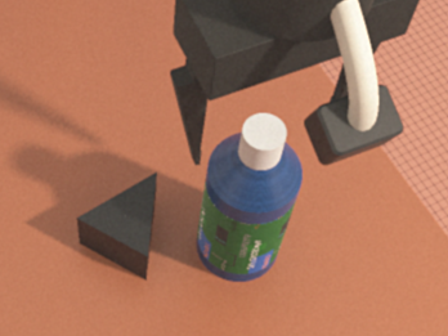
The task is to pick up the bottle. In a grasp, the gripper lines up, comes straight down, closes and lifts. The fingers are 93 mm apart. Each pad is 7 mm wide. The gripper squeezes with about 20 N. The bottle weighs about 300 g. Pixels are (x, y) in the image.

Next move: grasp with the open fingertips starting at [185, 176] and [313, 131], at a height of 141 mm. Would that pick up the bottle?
Yes.
